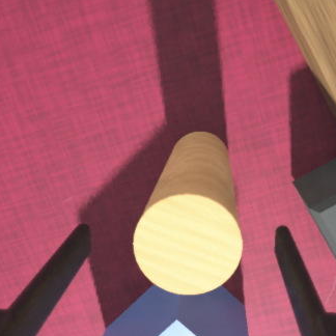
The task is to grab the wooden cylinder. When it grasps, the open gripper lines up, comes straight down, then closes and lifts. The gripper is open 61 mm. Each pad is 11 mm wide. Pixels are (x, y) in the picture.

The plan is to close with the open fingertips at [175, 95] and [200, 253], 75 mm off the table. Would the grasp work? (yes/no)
yes
